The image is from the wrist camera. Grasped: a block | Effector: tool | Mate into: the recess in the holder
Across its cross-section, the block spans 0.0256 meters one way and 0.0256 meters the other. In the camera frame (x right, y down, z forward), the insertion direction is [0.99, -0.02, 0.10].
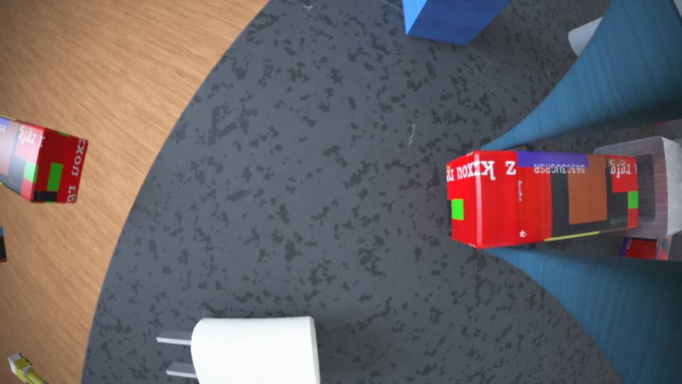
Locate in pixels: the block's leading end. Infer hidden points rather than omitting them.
[615, 192]
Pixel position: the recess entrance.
[629, 189]
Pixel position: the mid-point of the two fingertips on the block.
[486, 198]
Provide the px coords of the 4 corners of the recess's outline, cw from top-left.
[604, 160], [652, 153], [655, 222], [606, 220]
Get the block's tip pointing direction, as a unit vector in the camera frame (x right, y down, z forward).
[1.00, -0.03, -0.05]
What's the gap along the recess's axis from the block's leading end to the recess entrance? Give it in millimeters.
9.1 mm
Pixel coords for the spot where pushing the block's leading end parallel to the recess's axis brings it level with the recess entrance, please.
[624, 192]
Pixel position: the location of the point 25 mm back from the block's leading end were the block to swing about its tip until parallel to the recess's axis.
[583, 194]
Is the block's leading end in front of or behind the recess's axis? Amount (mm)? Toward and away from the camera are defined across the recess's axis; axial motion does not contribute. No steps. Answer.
2.7 mm behind
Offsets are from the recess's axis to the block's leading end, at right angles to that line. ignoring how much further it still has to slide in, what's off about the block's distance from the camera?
it's too far
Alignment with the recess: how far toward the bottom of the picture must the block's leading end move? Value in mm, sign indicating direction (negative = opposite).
-1.2
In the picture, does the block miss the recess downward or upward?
It misses downward in the picture.
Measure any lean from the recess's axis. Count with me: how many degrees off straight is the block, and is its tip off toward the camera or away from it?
9 degrees, toward the camera.
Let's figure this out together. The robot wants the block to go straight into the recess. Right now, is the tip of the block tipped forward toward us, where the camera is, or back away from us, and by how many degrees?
Forward toward us, 9 degrees.
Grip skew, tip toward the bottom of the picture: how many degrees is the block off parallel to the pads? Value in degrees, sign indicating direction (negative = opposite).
0
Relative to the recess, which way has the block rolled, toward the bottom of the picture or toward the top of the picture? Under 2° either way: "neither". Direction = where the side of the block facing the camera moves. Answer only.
neither
